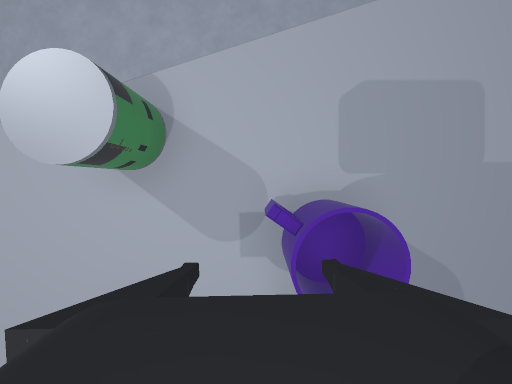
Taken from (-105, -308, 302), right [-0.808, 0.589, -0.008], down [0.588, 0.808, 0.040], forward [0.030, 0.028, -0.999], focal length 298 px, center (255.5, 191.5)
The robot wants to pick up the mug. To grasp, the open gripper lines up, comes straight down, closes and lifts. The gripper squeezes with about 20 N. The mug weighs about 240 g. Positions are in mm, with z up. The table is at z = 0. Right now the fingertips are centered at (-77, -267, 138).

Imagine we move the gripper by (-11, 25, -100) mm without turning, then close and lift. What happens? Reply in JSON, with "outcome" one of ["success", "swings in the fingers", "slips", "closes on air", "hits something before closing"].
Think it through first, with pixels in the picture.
Open fingertips: (247, 252) and (324, 250)
Their height above the table: 39 mm
Way in: clear.
The fingers overlap it by 48 mm from their tips.
Width at the pads: 3 mm
Once gripped, the pads press on it about 5° from head-on.
Weight: about 240 g
Center of mass: (328, 247), 37 mm horizontally from the middle of where it's gripped
The pads can hold that.
Answer: {"outcome": "success"}

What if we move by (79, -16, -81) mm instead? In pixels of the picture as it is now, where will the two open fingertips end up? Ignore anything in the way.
(130, 280) and (212, 278)

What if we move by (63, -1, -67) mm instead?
(151, 290) and (237, 288)
